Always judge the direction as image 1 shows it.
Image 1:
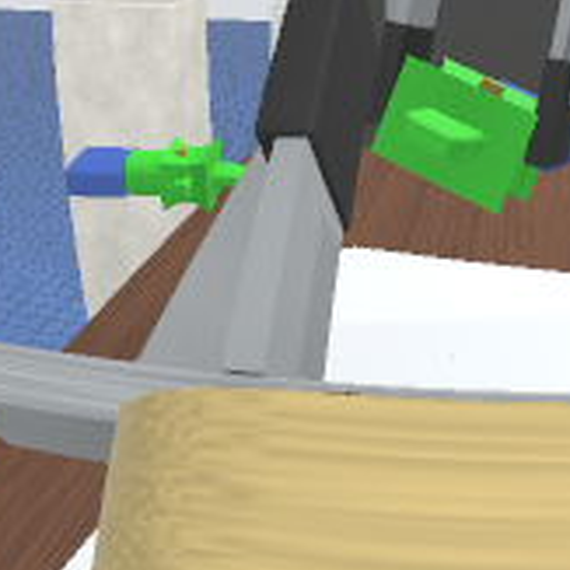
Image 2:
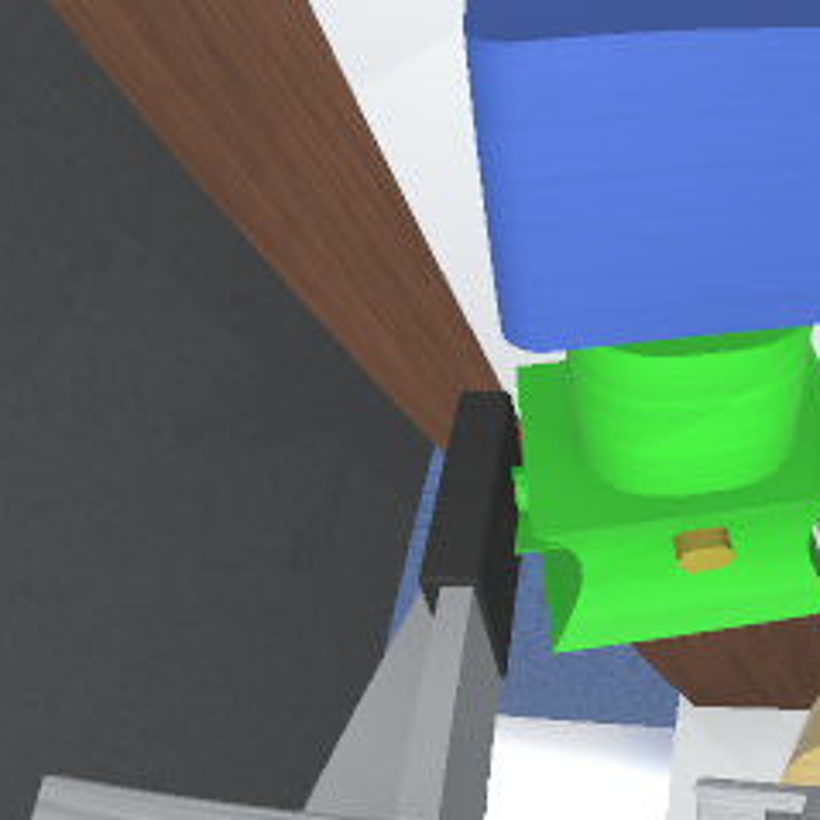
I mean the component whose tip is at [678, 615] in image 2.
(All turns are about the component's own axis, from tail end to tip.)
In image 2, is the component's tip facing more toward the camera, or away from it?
Away
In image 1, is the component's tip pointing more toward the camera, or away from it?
Toward
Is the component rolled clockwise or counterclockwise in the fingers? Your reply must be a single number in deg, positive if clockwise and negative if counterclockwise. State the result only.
11
